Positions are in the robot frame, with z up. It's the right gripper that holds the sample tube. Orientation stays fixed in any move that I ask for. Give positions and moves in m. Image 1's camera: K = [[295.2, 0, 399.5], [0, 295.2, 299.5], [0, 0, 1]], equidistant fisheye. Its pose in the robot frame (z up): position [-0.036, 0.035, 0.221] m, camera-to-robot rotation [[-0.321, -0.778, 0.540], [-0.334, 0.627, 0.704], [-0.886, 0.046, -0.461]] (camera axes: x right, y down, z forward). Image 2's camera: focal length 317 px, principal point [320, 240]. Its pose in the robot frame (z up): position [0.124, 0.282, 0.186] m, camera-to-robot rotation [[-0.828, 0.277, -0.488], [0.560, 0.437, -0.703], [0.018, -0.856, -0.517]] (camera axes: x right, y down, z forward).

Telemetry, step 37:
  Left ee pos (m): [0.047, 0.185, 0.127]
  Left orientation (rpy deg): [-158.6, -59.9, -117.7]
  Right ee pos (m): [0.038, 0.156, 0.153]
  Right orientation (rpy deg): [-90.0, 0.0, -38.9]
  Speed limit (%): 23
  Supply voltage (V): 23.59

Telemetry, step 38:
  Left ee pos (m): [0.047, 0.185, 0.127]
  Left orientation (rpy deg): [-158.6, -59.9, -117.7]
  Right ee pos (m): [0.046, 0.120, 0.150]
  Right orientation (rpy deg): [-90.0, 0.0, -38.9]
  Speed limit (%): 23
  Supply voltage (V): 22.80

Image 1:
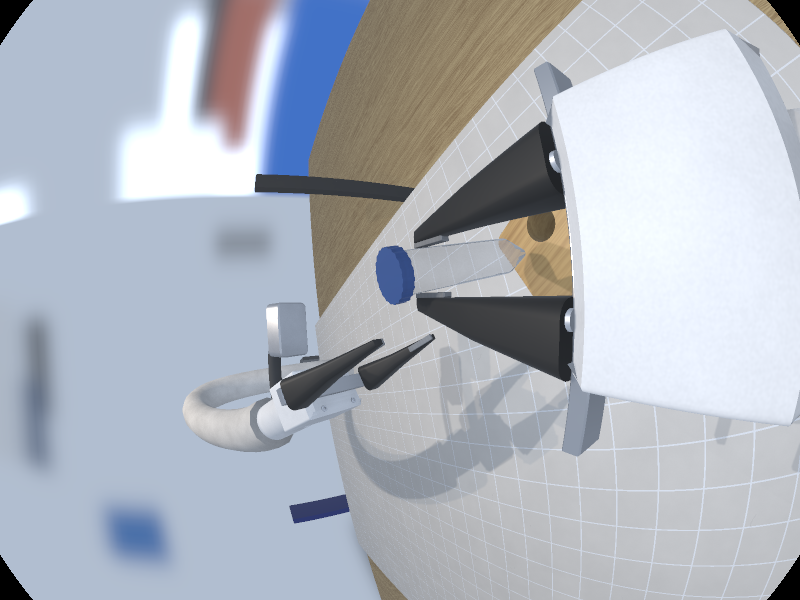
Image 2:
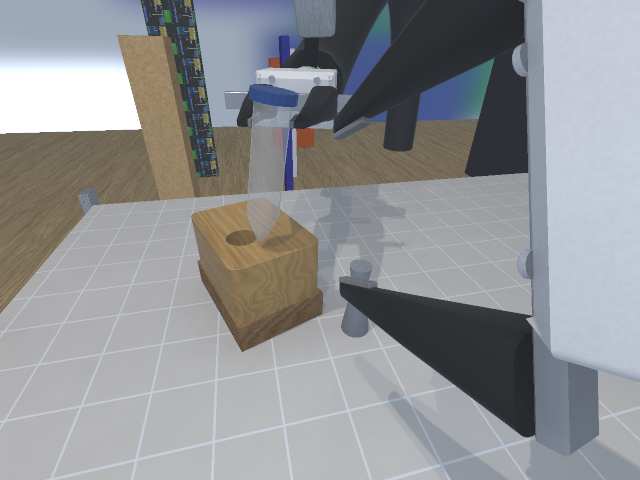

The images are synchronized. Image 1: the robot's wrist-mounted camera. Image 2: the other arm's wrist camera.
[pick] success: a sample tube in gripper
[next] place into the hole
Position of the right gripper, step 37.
[0.038, 0.156, 0.153]

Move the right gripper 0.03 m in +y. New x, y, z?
[0.046, 0.150, 0.150]

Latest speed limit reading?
23%
